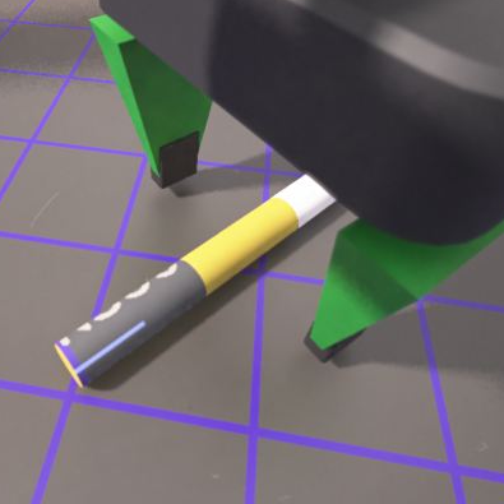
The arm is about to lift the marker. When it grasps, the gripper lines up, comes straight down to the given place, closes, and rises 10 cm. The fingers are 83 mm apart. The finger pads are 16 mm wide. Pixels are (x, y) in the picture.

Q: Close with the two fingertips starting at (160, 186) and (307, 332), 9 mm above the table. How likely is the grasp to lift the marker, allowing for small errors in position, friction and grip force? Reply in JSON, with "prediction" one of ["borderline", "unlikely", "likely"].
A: {"prediction": "borderline"}
